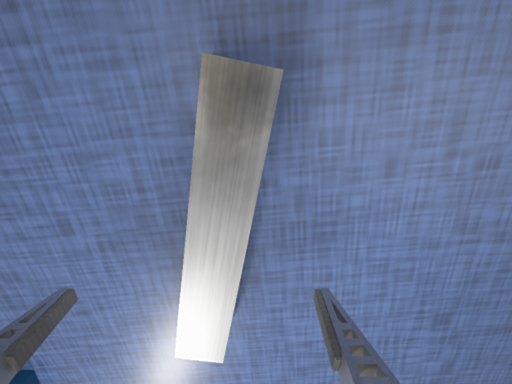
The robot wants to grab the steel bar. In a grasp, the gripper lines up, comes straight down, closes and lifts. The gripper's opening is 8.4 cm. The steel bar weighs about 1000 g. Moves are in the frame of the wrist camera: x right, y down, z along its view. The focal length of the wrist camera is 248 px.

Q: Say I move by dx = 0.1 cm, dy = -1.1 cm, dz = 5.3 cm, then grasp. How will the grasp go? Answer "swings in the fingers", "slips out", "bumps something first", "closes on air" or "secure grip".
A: secure grip
